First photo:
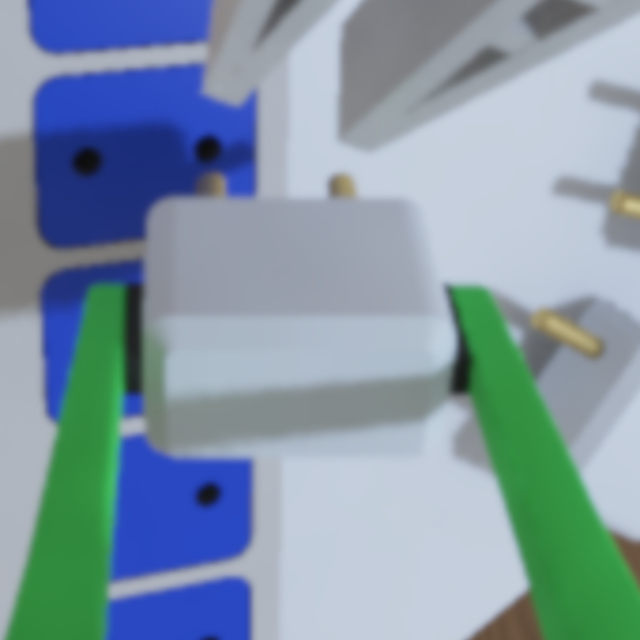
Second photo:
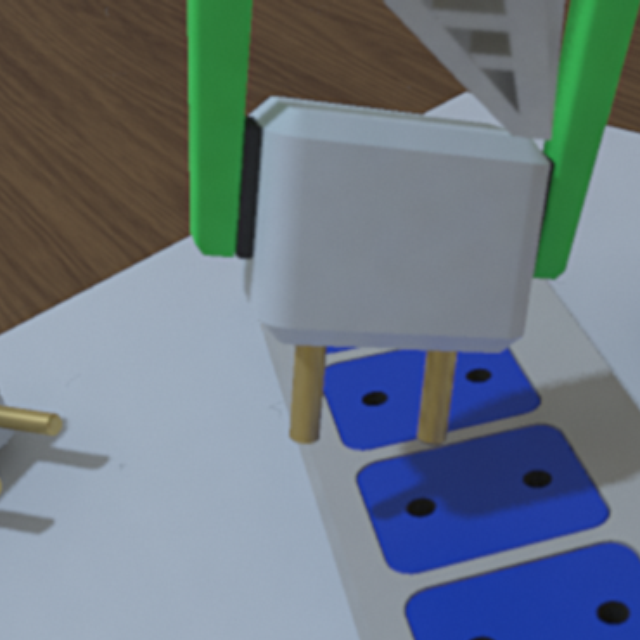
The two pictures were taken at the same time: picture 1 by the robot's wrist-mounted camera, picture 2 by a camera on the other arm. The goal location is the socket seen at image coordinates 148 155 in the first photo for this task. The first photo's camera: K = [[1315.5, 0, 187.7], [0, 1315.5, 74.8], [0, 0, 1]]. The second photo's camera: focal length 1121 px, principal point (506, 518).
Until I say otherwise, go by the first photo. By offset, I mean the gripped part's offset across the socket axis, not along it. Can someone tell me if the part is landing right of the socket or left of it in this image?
It's landing right of it.
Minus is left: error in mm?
16 mm
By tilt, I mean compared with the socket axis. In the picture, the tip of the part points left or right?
right
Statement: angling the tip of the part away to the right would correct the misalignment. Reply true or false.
false
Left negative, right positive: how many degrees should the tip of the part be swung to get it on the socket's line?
-16°
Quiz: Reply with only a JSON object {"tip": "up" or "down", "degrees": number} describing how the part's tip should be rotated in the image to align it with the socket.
{"tip": "down", "degrees": 14}
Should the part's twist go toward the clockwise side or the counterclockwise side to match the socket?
clockwise
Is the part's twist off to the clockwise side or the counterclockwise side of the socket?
counterclockwise
